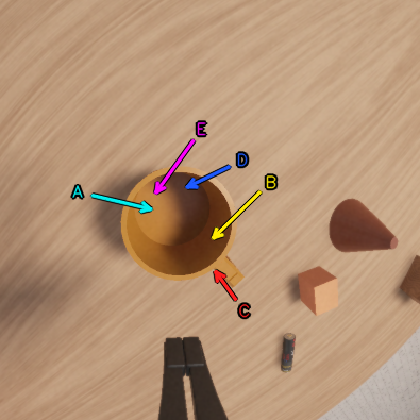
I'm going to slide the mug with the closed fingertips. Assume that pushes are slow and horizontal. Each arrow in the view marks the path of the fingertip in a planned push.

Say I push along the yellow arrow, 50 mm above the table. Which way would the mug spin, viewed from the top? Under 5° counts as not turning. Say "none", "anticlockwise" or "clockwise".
clockwise
